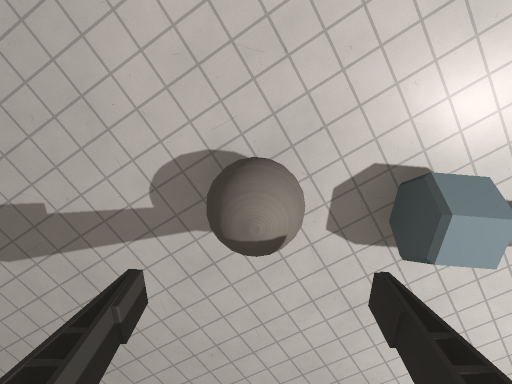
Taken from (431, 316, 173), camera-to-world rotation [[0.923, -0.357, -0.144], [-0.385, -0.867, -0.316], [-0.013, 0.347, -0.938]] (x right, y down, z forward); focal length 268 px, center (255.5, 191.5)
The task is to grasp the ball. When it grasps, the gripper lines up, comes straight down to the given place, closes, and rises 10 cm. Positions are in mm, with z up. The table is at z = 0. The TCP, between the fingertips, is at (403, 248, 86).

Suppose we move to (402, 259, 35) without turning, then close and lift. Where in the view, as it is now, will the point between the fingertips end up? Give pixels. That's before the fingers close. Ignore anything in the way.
(249, 212)

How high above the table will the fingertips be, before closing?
35 mm

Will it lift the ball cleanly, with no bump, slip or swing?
Yes

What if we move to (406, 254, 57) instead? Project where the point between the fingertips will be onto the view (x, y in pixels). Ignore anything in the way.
(260, 237)

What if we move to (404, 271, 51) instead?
(242, 204)

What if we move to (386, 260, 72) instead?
(212, 258)

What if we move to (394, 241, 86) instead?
(244, 306)
